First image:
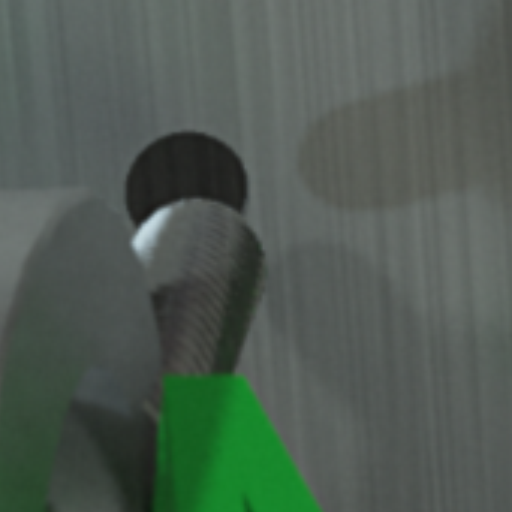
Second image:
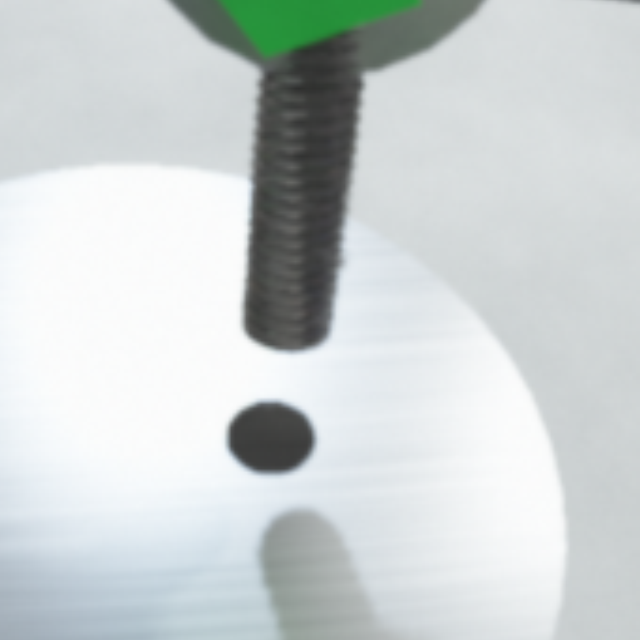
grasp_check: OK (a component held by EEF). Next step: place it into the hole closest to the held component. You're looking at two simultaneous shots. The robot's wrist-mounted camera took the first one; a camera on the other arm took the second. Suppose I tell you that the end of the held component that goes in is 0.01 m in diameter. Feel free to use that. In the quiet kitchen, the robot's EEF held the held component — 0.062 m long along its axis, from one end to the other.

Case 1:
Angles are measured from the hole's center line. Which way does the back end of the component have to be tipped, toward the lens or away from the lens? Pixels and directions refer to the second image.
Toward the lens

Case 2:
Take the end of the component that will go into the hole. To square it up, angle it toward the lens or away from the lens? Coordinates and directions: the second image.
Away from the lens

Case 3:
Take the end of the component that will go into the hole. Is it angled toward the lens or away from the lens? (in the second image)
Toward the lens

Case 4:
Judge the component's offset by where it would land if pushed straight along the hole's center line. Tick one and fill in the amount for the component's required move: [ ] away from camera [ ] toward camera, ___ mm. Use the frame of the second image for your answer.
Toward camera, 1.1 mm

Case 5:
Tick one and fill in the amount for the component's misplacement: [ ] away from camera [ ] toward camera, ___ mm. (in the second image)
Away from camera, 1.1 mm

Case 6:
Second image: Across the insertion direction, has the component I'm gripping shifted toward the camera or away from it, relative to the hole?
It has shifted away from the camera.

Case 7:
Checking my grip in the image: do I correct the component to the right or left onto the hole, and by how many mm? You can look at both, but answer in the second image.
Left, 0.8 mm

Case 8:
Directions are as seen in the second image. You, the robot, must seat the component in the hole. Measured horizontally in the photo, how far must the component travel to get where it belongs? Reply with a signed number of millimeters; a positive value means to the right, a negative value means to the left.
-0.8 mm
